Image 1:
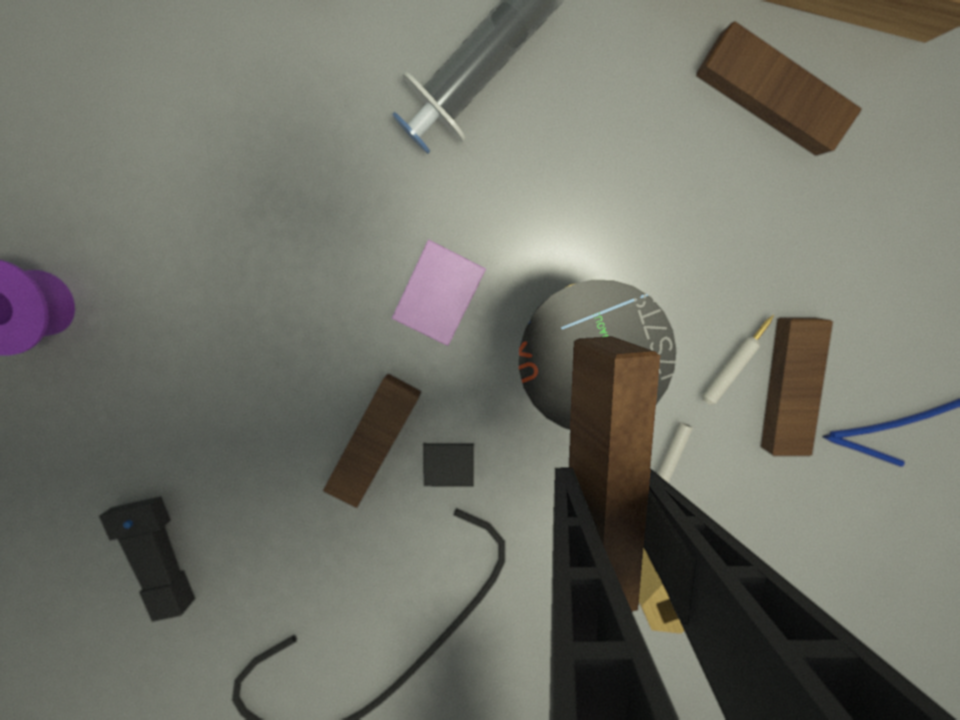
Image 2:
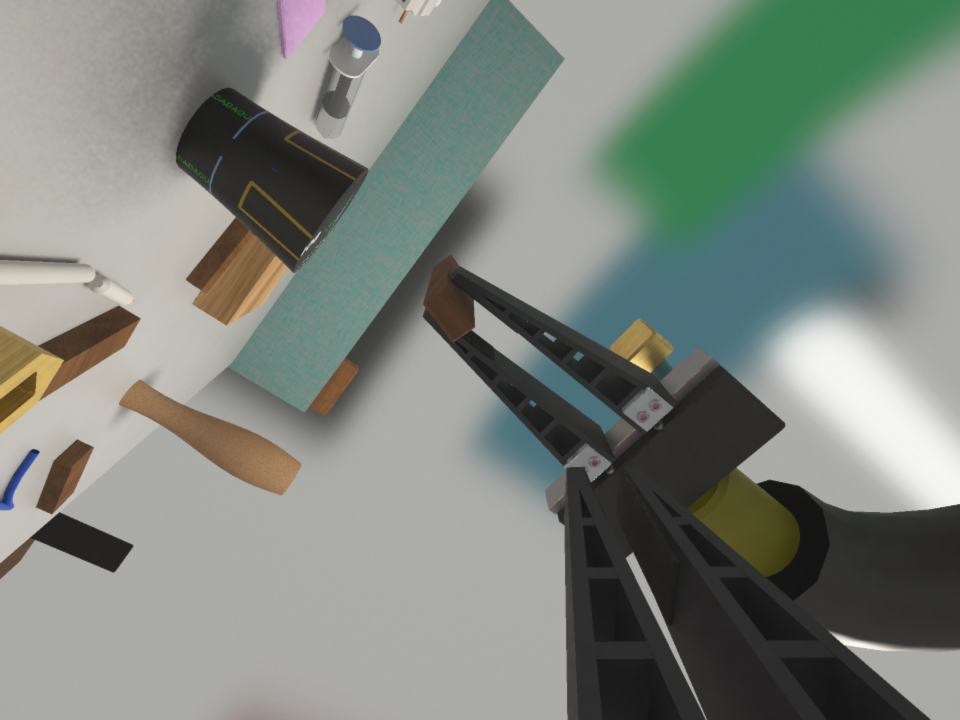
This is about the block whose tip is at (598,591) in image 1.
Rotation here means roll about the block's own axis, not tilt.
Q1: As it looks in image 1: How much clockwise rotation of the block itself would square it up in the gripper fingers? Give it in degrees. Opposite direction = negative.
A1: +16
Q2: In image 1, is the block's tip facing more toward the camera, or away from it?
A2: away
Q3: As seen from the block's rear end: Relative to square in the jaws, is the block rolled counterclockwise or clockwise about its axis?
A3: counterclockwise
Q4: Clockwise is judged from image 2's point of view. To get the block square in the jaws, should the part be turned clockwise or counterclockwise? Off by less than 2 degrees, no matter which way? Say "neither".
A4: counterclockwise
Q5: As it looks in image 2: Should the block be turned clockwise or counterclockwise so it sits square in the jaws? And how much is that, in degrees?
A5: 16 degrees counterclockwise
